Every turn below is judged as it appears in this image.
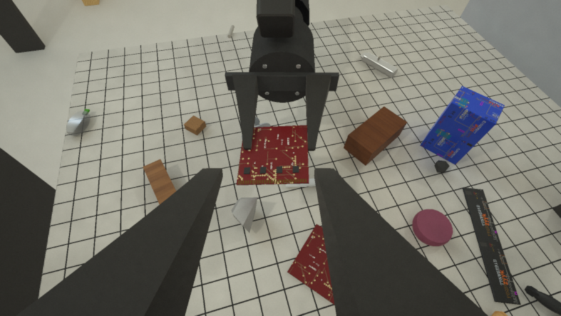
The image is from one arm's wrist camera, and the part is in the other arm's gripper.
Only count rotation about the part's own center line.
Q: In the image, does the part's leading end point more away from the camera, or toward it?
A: Toward
